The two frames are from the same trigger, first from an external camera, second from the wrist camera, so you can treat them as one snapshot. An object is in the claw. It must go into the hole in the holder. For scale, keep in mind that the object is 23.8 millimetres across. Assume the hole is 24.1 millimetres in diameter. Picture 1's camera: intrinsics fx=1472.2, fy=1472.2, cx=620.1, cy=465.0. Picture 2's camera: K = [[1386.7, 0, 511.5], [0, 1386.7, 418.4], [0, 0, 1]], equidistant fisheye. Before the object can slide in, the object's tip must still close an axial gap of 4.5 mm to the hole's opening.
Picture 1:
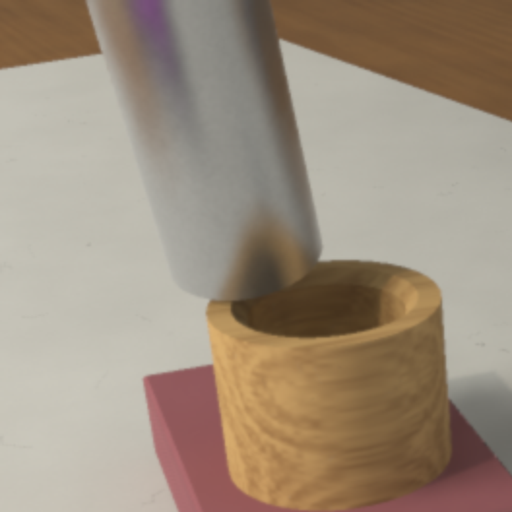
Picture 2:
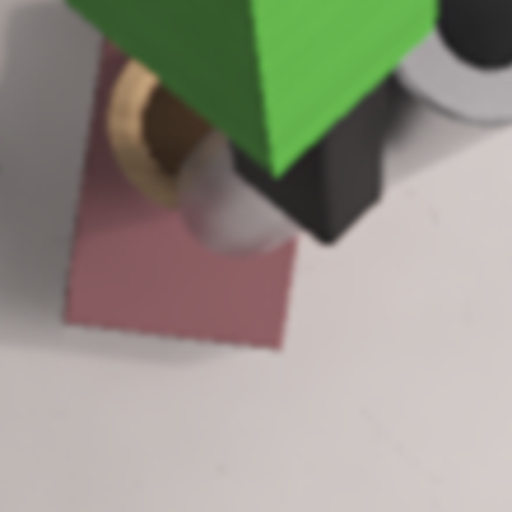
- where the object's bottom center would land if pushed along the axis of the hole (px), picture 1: (249, 281)
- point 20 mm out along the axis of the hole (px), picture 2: (204, 118)
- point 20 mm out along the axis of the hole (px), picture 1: (311, 173)
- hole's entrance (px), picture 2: (202, 120)
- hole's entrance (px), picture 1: (325, 301)
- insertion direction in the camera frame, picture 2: [-0.24, -0.19, 0.95]
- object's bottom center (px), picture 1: (246, 254)
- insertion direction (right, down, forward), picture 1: [0.00, 0.88, 0.48]
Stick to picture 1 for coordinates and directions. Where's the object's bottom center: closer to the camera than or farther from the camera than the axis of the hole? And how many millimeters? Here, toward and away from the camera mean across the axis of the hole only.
farther, 10.9 mm
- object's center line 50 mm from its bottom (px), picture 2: (308, 143)
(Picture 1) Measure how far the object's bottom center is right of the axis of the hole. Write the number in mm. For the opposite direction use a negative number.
-11.0
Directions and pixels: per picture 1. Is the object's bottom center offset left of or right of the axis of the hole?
left
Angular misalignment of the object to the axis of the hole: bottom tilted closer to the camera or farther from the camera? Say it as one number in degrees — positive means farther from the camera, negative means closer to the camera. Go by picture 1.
+13
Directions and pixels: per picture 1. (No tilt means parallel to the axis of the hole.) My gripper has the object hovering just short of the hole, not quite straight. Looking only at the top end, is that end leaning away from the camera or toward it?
Toward the camera.
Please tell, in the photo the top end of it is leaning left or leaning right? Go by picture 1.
left
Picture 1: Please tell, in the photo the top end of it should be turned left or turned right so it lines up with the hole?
right
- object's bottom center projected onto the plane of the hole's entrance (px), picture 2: (237, 193)
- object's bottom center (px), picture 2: (238, 194)
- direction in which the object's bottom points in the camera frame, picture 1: [0.04, 0.73, 0.68]
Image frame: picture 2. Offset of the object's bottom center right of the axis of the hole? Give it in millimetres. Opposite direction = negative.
+6.5
